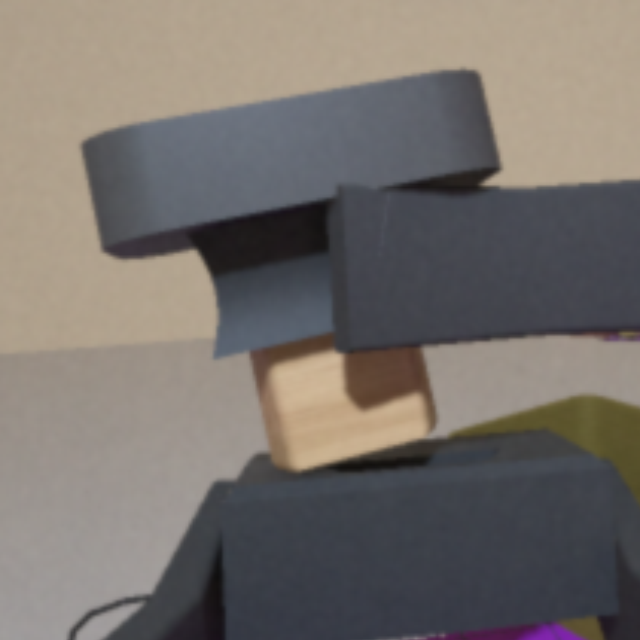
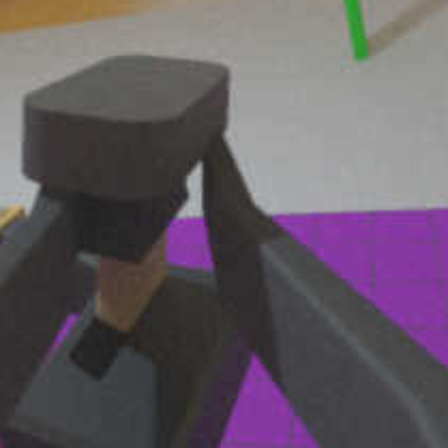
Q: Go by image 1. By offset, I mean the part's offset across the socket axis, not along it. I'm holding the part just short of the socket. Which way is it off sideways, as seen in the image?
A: Left.

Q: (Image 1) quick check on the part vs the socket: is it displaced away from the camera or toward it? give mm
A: away from the camera, 1.0 mm

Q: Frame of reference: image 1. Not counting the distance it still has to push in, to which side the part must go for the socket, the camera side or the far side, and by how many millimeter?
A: To the camera side, 1.0 mm.

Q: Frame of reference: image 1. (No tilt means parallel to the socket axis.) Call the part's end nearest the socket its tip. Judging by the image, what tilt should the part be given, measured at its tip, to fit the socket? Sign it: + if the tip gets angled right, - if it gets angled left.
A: -9°
